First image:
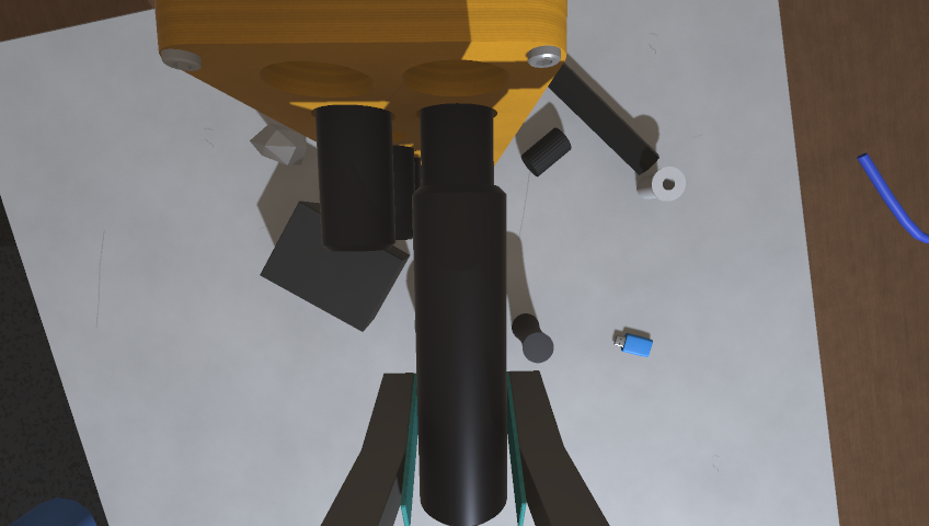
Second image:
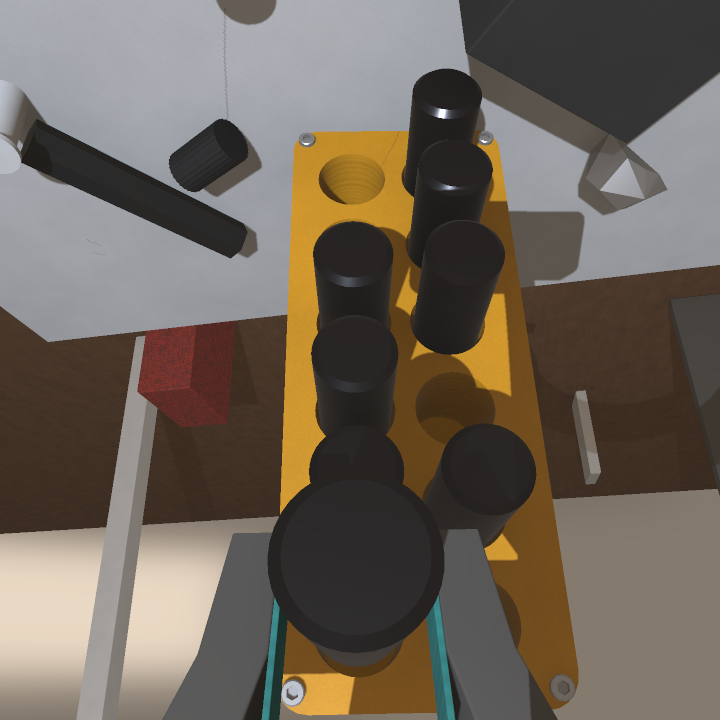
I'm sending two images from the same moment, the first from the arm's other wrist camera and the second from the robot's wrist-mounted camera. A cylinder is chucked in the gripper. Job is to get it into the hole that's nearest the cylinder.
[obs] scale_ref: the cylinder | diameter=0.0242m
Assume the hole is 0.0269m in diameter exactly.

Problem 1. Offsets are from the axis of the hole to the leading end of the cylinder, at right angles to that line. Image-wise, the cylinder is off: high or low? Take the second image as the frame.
High
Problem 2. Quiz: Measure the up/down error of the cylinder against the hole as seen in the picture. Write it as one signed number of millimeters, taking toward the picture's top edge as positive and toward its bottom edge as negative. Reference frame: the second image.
+0.8 mm
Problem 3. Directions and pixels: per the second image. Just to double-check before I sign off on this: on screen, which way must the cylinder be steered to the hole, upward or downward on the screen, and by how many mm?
Downward, 0.8 mm
